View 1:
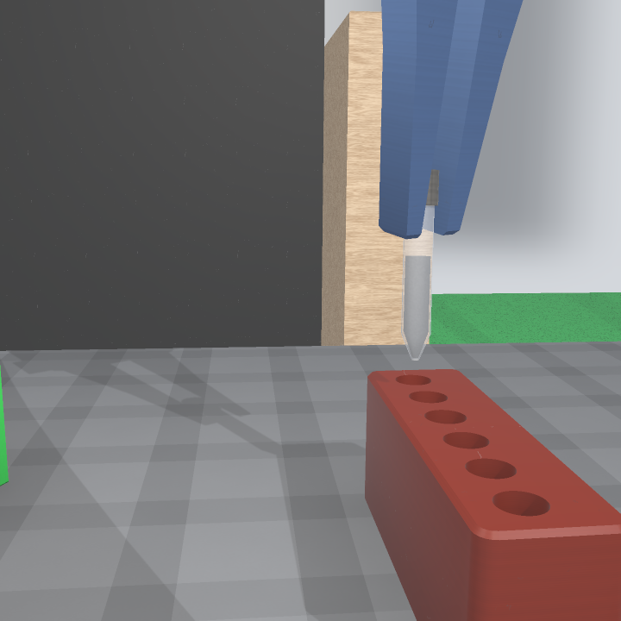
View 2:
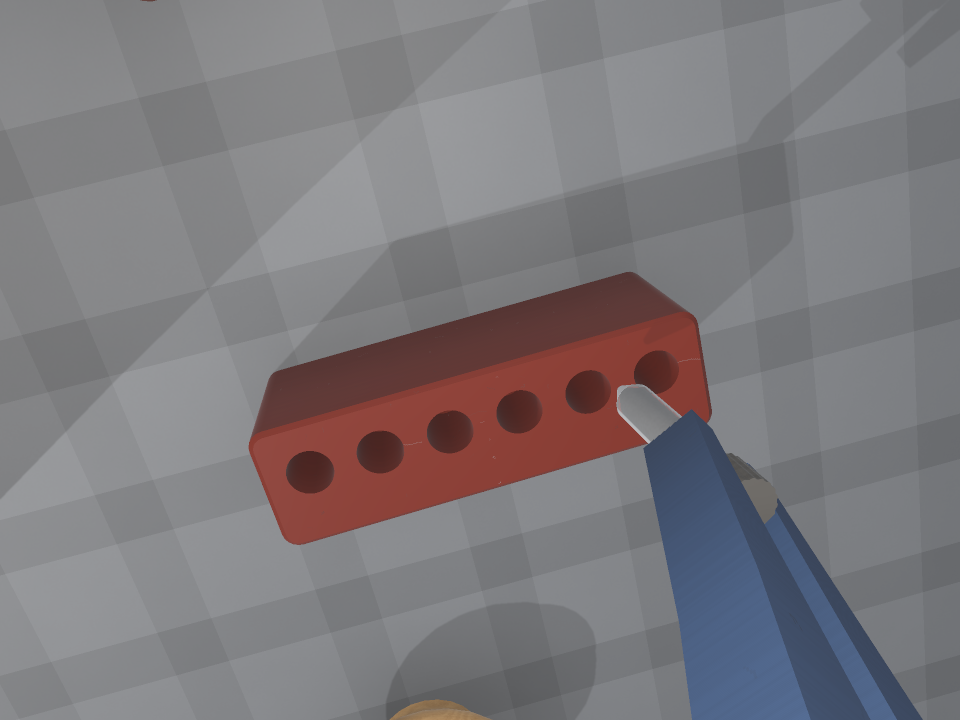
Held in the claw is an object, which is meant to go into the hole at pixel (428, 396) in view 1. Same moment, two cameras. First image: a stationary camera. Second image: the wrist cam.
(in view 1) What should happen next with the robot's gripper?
Swing the object's tail end 5° nearer to the camera, pivoting on its tip. Move the object 0.005 m to the right and 0.006 m nearer to the camera. Then push it straight in.
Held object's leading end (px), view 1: [415, 359]
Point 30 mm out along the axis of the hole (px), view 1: [431, 310]
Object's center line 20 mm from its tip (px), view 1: [416, 302]
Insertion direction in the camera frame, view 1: [-0.01, 0.98, 0.19]
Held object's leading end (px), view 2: [621, 390]
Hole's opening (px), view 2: [588, 392]
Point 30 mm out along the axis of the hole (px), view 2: [619, 436]
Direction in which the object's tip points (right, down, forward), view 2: [-0.22, -0.32, 0.92]
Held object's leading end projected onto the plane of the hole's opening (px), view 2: [609, 375]
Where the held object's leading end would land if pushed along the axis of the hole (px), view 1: [414, 391]
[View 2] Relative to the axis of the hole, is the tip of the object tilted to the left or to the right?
Left
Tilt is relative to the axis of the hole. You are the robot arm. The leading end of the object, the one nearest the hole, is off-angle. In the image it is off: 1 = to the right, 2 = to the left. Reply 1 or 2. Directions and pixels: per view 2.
2
